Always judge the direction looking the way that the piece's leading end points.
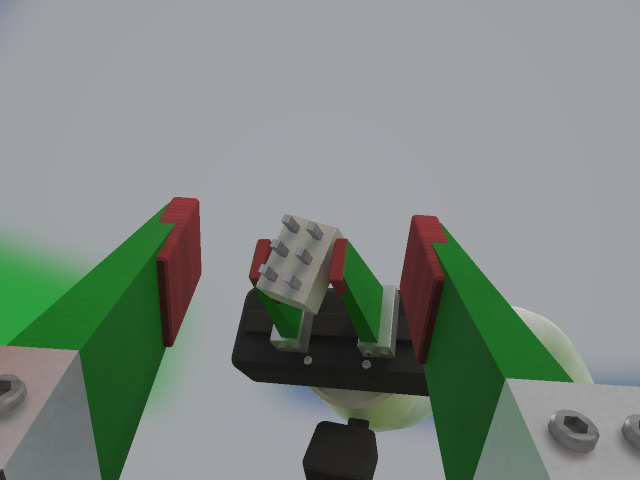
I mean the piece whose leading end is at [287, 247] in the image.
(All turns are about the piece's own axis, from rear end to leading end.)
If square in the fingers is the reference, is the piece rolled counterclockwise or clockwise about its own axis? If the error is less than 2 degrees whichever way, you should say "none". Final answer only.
Counterclockwise
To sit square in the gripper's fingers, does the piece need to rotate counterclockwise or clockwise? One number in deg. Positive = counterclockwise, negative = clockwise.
-17.2
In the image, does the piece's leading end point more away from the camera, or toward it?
Toward
